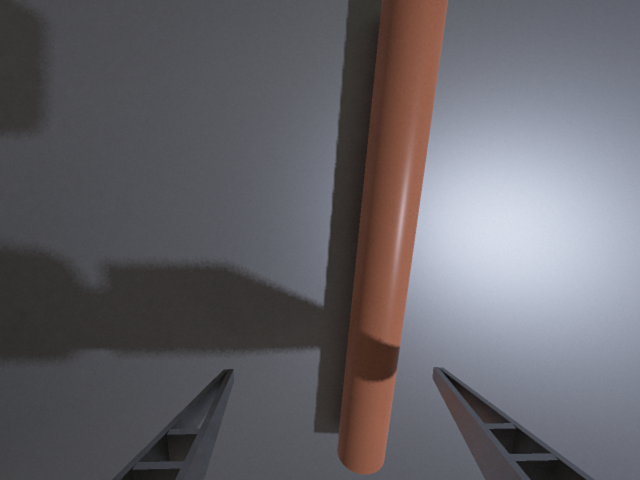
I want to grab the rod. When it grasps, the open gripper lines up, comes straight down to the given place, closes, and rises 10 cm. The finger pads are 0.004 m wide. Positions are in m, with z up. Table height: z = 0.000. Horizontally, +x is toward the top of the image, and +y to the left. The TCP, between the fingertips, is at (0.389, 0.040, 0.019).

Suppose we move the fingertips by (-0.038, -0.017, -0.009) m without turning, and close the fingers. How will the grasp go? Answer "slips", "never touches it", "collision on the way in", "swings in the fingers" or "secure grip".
secure grip
